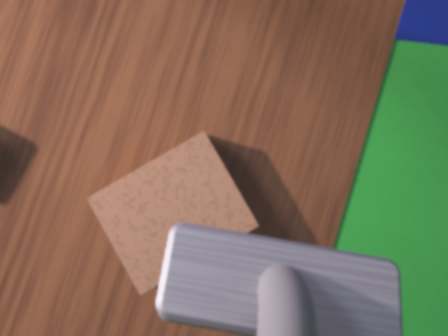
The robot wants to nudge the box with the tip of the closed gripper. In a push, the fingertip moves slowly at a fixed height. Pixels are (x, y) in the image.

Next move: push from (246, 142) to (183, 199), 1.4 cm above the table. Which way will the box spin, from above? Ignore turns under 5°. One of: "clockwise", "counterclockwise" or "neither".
neither
